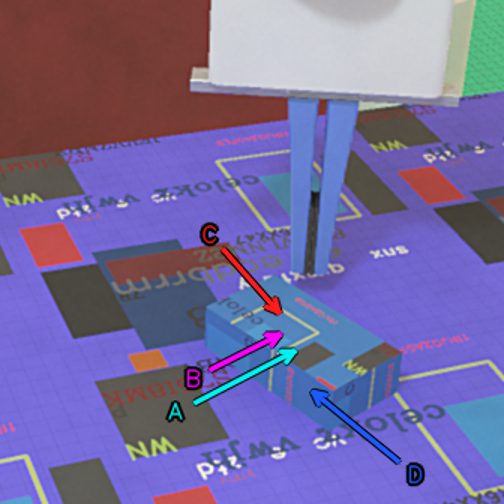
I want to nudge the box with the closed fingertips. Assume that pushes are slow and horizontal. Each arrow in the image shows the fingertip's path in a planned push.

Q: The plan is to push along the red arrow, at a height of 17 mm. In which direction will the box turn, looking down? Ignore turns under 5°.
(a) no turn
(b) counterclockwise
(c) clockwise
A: a
